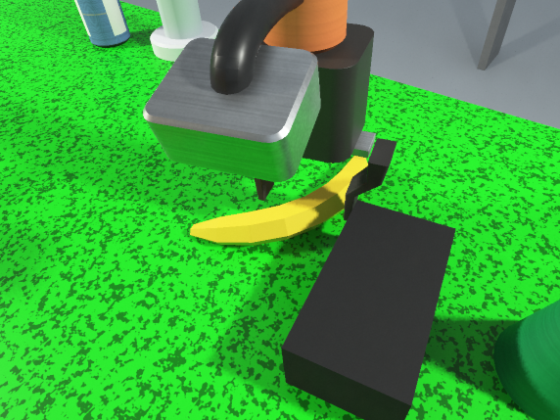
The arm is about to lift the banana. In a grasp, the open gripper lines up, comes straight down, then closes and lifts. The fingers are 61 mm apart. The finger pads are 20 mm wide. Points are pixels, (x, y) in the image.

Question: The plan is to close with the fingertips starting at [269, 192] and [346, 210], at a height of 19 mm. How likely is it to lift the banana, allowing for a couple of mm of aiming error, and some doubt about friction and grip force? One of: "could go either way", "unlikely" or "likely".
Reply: could go either way
